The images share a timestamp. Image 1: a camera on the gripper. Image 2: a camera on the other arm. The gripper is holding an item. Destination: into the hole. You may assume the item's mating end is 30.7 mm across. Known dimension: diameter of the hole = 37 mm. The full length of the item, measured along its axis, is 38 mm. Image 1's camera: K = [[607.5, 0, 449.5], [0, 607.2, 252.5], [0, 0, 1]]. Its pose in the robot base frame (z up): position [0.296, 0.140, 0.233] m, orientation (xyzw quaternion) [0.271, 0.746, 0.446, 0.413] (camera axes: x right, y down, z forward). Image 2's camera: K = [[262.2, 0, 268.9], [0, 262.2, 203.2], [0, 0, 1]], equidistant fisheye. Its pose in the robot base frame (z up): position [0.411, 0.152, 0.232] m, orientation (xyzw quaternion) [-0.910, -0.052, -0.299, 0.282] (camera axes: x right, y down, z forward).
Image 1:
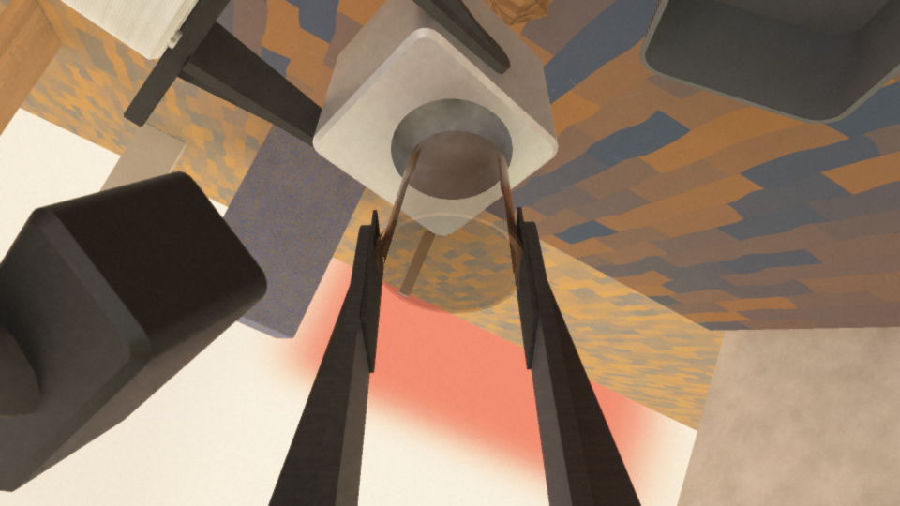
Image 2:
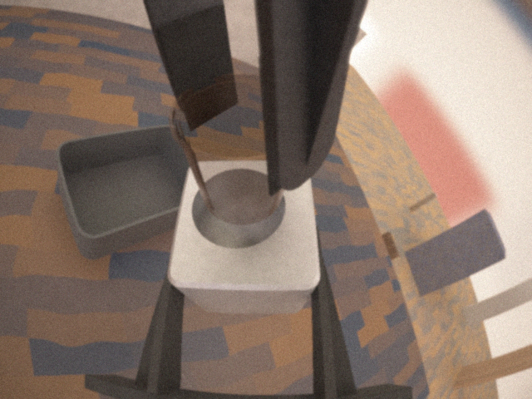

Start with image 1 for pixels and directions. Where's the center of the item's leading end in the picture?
(457, 172)
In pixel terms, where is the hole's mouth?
(451, 152)
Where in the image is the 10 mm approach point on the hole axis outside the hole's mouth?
(451, 172)
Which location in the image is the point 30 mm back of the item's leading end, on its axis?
(451, 244)
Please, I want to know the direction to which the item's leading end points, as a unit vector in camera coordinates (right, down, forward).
[0.06, -0.74, 0.67]
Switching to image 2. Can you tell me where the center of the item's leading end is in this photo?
(242, 189)
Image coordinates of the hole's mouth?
(237, 204)
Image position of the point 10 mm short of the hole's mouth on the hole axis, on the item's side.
(235, 189)
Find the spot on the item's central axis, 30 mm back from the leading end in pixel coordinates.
(241, 130)
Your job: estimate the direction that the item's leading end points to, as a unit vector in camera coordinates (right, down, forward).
[-0.07, 0.54, 0.84]
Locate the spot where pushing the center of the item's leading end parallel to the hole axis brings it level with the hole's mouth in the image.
(243, 195)
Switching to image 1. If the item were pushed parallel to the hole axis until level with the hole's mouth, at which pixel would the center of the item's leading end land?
(457, 163)
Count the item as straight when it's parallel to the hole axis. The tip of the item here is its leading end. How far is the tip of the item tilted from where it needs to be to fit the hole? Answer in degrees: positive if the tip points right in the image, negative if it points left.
+3°
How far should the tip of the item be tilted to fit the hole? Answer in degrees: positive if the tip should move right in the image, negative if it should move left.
-3°
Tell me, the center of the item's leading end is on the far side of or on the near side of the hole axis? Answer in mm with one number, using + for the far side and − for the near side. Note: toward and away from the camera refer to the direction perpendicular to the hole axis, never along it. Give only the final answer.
4.1
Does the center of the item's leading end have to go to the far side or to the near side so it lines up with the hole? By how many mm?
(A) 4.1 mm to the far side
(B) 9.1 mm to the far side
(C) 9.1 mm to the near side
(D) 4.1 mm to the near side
D
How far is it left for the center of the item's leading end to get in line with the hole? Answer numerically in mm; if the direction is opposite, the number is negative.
1.7
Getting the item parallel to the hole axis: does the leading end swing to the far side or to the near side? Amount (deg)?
Far side, 3°
